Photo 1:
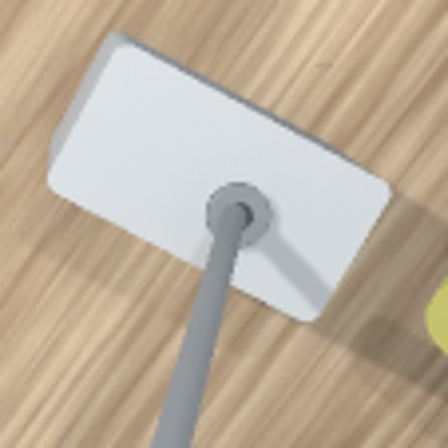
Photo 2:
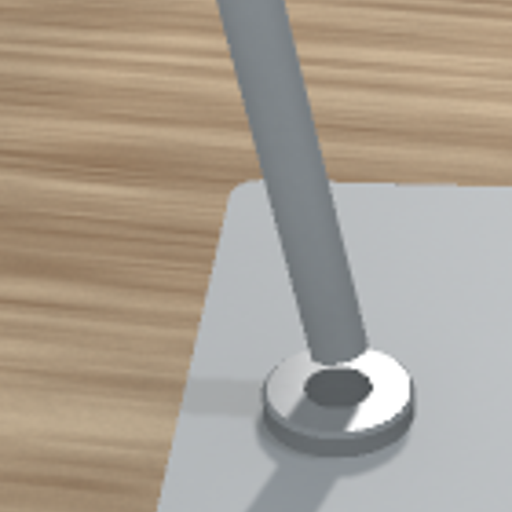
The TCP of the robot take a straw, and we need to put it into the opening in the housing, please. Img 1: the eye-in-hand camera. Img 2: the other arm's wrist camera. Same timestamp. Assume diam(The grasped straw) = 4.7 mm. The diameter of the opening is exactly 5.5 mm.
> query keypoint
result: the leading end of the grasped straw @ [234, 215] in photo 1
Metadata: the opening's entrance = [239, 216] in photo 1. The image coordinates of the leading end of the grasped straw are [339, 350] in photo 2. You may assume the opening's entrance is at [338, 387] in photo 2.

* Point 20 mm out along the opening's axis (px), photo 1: [255, 241]
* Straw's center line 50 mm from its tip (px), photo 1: [203, 327]
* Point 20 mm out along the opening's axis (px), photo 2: [333, 166]
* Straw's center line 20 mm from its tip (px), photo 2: [279, 113]
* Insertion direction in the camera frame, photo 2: [-0.02, 0.77, 0.64]
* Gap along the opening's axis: 3 mm
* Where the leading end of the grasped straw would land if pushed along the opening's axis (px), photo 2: [340, 375]
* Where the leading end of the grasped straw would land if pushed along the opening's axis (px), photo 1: [232, 212]

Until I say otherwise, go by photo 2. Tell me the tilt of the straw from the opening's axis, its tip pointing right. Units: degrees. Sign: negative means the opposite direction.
11.7

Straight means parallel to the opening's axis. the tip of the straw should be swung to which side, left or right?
left

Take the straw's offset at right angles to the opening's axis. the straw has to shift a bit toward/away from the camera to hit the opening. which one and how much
toward, 2 mm

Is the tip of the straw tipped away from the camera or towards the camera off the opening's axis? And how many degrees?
Towards, 9.0°

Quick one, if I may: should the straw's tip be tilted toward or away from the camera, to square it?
Away

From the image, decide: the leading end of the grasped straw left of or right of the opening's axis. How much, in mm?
0 mm

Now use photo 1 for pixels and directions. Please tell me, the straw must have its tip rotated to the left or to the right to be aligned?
To the left.

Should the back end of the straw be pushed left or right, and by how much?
Right, 12.8°
